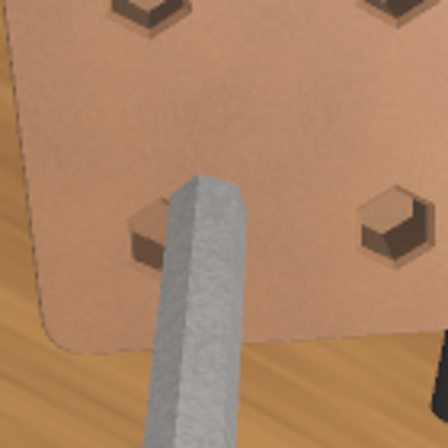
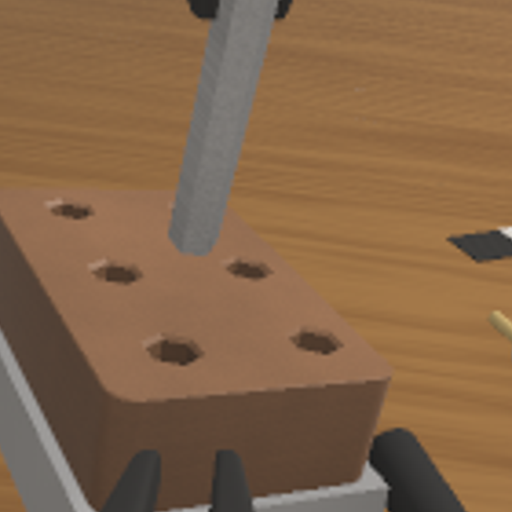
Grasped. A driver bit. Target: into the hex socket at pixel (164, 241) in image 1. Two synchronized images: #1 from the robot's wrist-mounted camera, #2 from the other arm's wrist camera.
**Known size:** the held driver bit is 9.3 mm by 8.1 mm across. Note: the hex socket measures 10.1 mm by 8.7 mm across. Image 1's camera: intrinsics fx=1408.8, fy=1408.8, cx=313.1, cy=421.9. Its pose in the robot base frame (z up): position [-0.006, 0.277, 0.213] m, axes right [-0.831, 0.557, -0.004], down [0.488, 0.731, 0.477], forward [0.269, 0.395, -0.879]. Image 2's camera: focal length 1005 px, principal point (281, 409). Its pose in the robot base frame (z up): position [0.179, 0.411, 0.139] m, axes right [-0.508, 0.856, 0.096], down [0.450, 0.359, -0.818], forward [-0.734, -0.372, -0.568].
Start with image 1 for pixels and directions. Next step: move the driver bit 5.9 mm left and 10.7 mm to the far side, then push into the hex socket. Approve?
Not yet. Swing the driver bit's back end 7° right and 19° to the near side, pivoting on its tip. Twist it 12° clockwise, as seen from its back end. Then make that move, and slide it straight in.
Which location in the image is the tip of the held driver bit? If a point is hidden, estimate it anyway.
(209, 202)
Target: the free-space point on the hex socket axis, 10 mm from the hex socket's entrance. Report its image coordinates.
(165, 270)
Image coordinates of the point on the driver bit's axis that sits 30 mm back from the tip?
(194, 386)
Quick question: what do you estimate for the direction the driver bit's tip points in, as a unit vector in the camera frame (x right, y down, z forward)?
[0.00, -0.74, 0.68]
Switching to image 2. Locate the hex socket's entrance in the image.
(172, 348)
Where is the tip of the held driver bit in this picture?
(192, 241)
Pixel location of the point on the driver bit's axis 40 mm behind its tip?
(234, 56)
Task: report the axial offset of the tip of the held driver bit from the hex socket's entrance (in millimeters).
16.4 mm
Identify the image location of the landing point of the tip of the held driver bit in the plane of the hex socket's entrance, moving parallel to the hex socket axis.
(179, 319)
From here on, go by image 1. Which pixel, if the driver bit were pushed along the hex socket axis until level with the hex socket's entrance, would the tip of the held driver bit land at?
(203, 158)
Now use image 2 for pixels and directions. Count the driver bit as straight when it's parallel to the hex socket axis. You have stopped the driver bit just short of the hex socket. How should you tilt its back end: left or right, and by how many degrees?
Left, 3°
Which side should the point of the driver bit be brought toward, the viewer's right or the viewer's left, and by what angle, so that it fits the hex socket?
The viewer's right, 3°
